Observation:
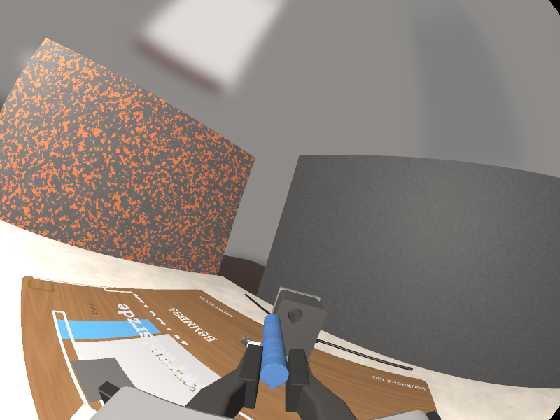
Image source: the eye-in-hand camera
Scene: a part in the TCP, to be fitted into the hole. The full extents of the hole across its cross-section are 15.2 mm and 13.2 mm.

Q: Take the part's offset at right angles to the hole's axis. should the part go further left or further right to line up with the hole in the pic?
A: further right

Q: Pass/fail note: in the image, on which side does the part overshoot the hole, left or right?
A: Left

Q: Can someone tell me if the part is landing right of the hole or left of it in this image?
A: It's landing left of it.

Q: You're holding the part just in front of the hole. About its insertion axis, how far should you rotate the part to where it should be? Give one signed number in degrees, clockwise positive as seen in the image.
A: +11°

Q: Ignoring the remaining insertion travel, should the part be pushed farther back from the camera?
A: Yes.

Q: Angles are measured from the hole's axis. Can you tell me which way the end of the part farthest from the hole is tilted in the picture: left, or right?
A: Right

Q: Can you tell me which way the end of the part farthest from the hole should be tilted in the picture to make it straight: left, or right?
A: Left
